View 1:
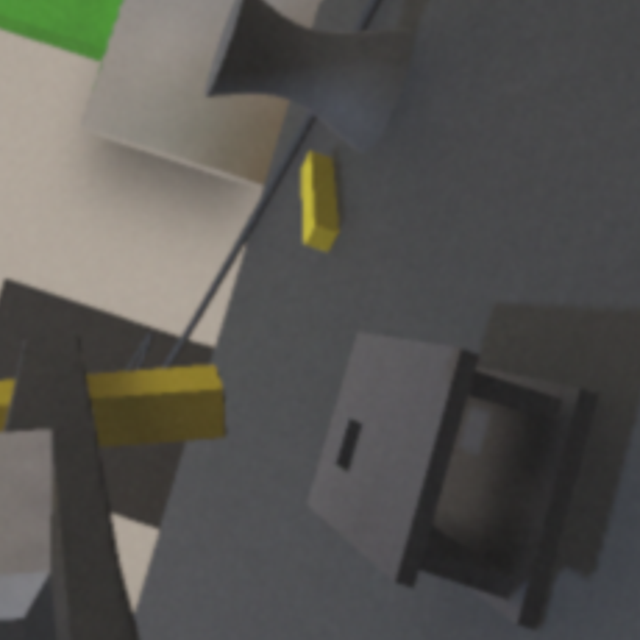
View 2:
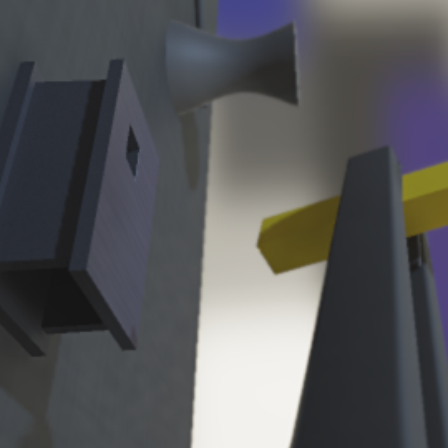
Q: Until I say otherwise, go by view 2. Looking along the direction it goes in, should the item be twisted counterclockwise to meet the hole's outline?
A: Yes.
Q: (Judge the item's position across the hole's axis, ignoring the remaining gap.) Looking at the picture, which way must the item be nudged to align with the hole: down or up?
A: Up
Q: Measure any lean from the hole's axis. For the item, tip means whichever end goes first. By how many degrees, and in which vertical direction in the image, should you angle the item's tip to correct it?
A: 14.0° up
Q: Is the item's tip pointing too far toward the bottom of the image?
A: Yes
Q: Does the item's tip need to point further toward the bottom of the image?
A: No
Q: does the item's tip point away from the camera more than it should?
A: yes
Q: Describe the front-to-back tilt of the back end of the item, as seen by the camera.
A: Leaning toward the camera
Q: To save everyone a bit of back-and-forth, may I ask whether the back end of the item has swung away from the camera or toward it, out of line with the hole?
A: Toward
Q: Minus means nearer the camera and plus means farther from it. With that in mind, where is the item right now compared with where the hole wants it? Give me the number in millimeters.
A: -12.0 mm
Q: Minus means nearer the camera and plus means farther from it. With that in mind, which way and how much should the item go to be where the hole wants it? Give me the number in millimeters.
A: +12.0 mm
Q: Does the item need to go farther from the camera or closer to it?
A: Farther from the camera, by 12.0 mm.
